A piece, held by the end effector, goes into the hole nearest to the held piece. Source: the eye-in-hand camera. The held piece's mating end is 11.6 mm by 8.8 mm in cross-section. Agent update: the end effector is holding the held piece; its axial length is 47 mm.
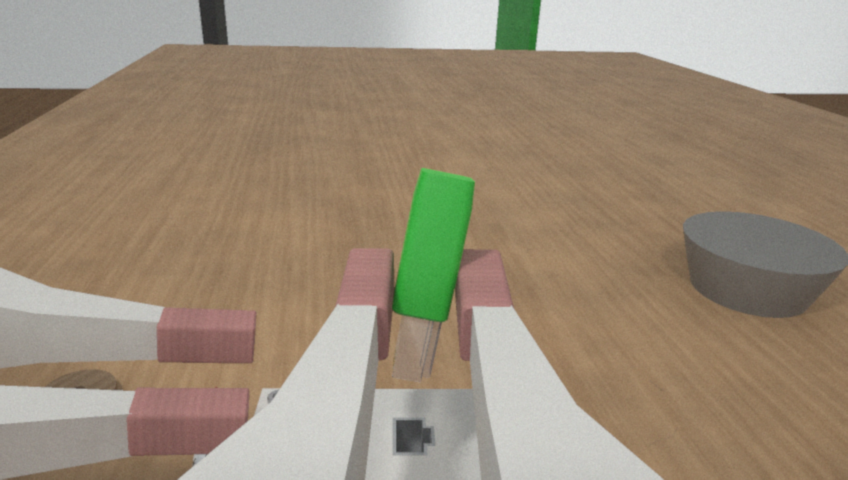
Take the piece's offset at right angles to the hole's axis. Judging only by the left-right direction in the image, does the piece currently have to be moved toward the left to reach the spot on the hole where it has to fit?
No
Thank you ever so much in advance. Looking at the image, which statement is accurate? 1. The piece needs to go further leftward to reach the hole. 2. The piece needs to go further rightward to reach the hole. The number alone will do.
2
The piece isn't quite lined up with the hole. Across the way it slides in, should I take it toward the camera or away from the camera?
away
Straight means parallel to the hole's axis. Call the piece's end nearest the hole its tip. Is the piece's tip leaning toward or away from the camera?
It's leaning toward the camera.
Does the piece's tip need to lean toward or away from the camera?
It needs to lean away from the camera.
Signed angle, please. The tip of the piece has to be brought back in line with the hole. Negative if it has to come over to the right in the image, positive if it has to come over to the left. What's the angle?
-9.5°
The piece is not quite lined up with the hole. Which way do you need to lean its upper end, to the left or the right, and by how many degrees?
To the left, 9.5°
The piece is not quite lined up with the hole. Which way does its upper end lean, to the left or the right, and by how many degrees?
To the right, 9.5°
